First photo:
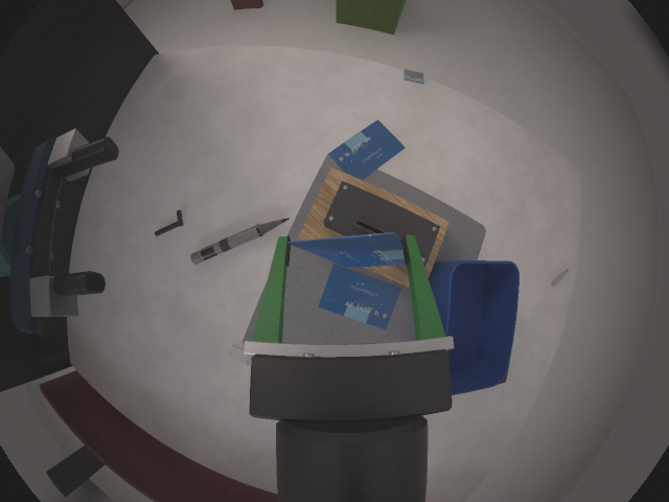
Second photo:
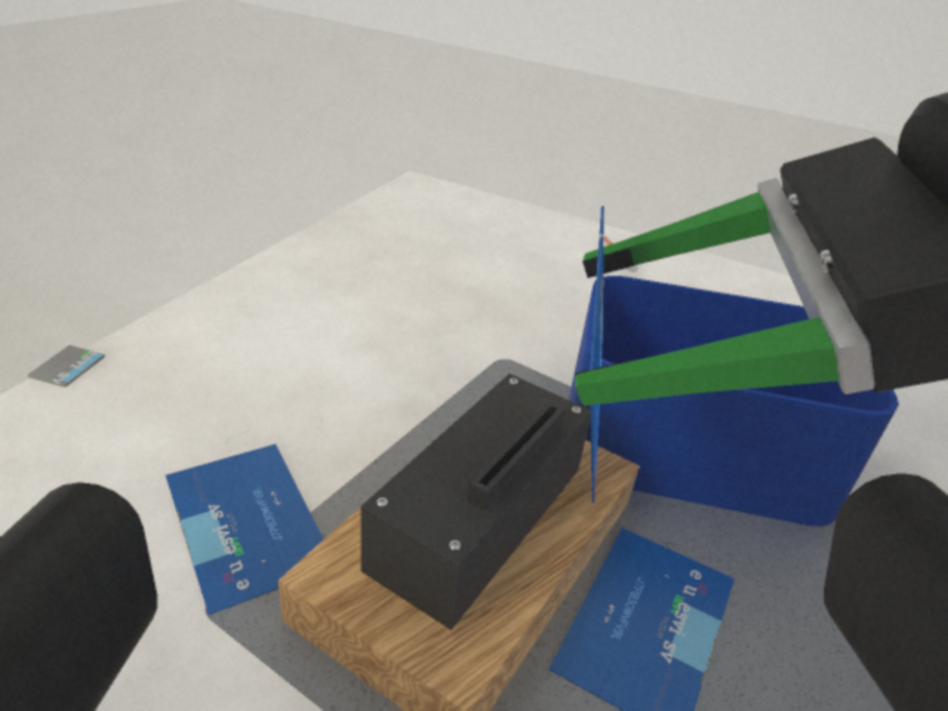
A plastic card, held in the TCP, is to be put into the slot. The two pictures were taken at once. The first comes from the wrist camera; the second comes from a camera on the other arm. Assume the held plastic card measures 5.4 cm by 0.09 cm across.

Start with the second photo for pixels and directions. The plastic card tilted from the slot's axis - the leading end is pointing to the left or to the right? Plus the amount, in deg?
right, 8°
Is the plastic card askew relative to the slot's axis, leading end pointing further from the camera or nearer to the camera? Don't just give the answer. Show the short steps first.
If it were straight, the plastic card would be seen about 51° from end-on
It's seen about 27° from end-on
Its back end leans 51 - 27 = 24° nearer to the camera, so its leading end points further from the camera
Answer: further
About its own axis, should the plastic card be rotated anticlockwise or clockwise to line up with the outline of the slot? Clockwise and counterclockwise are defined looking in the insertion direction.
clockwise
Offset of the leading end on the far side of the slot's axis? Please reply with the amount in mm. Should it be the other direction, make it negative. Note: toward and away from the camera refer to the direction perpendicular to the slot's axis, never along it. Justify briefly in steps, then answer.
The second photo: leading end at (597, 431), slot at (520, 442)
The first photo: leading end at (379, 265), slot at (386, 235)
Let g be the gap along the axis, d the offset away from the second photo's camera, and s the offset to the right in the second photo
s ≈ 26.8 mm
In the second photo it looks 8.9 mm out along the axis: 0.75 g + 0.66 d - 0.04 s = 8.9
In the first photo it looks -15.4 mm out along the axis: 0.24 g + 0.83 d - 0.51 s = -15.4
Solving: g = 20.3 mm, d = -8.0 mm
Answer: -8.0
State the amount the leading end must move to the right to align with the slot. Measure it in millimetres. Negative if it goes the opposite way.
-26.8
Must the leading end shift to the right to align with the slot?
no
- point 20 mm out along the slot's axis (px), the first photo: (391, 232)
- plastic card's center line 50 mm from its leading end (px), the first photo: (360, 253)
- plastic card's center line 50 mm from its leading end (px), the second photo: (597, 356)
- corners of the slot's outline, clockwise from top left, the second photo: (551, 405), (558, 409), (485, 486), (478, 482)
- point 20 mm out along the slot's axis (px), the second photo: (527, 403)
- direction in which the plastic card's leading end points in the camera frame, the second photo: [0.15, 0.54, 0.83]
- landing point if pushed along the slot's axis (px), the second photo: (587, 472)
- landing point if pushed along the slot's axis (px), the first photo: (375, 265)
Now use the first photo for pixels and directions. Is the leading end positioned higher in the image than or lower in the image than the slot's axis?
lower
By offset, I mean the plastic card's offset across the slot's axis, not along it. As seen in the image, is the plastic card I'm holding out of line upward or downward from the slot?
downward
